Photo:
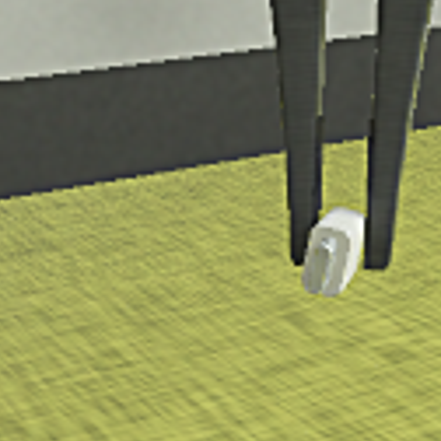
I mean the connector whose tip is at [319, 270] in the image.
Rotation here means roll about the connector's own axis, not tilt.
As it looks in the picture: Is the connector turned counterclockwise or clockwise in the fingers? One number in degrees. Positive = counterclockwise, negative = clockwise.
-11
